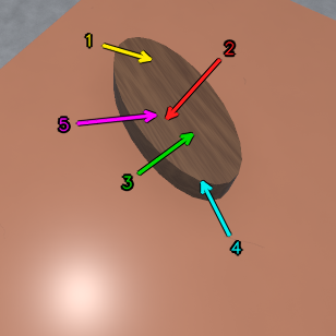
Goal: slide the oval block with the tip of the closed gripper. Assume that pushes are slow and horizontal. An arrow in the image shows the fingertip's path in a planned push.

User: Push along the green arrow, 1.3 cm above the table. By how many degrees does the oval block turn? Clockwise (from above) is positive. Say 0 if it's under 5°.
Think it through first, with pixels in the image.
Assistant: The push goes from (139, 173) to (191, 134).
In the image, it goes mostly right.
The center of mass is at (170, 112).
The push's line passes below the center of mass.
Pushing right, below the center of mass, turns it counterclockwise.
Answer: -31
